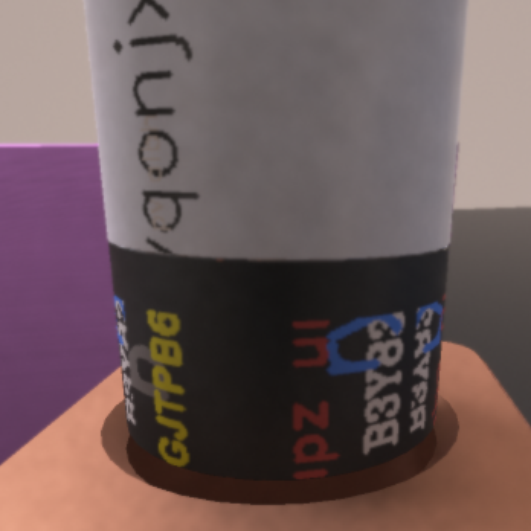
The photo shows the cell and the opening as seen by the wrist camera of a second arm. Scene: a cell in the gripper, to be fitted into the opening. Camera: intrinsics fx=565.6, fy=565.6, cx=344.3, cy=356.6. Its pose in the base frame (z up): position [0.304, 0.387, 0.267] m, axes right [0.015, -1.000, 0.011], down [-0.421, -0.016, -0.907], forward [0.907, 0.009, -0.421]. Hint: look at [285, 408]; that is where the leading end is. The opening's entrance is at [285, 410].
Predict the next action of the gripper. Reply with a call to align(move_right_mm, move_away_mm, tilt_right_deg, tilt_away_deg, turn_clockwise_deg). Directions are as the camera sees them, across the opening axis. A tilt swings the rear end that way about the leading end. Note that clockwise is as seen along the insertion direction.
align(0.0, 0.0, 0, 0, 0)

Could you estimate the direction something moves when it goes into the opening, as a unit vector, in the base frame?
[-0.12, 0.01, -0.99]

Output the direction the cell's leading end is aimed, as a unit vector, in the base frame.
[-0.13, 0.01, -0.99]

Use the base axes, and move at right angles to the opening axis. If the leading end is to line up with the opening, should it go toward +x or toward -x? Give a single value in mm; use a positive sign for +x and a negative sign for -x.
0.0

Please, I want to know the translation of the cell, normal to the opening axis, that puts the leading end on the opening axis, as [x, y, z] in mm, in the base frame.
[0.0, 0.0, 0.0]

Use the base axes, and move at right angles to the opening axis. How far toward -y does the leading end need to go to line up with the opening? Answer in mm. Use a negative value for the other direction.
0.0

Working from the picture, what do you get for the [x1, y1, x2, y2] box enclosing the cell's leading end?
[127, 362, 435, 484]

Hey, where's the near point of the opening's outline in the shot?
[286, 490]

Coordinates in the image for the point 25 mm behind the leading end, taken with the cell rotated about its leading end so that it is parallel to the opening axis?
[281, 95]

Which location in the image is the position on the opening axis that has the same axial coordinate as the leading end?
[285, 408]

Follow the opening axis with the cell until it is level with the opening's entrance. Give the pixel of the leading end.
[285, 410]
